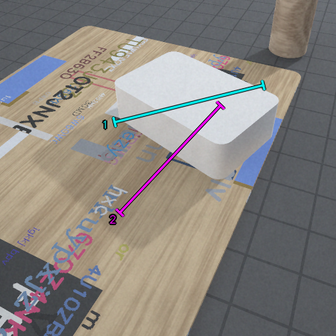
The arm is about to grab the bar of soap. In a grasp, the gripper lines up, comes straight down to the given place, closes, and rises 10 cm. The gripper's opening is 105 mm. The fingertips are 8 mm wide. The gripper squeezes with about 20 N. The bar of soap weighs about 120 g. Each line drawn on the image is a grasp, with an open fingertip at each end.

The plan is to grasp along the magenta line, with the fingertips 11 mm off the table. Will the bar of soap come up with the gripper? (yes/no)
no
